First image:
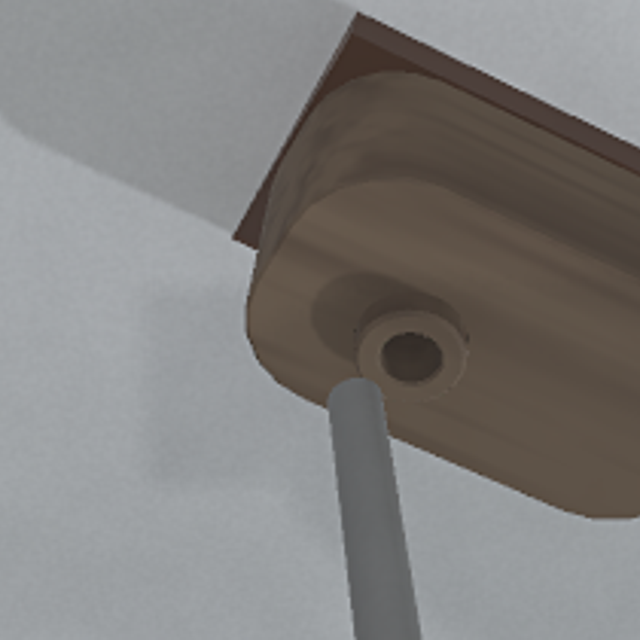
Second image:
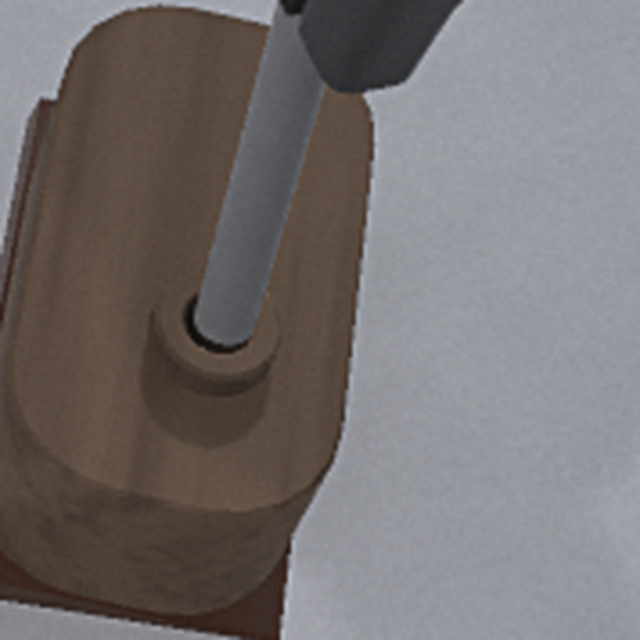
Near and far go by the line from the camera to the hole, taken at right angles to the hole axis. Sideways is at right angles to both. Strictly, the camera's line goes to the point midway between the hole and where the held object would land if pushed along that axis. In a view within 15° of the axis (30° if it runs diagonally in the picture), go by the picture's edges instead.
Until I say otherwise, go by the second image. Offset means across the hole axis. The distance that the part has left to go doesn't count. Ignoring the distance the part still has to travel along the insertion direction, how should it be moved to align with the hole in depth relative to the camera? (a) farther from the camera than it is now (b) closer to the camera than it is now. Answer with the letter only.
a
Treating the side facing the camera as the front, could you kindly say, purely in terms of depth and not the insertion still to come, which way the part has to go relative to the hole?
Toward the back
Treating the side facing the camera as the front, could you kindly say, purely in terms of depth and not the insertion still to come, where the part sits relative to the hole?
In front of it
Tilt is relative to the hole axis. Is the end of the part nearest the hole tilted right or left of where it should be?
right
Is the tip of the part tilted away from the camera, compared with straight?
No
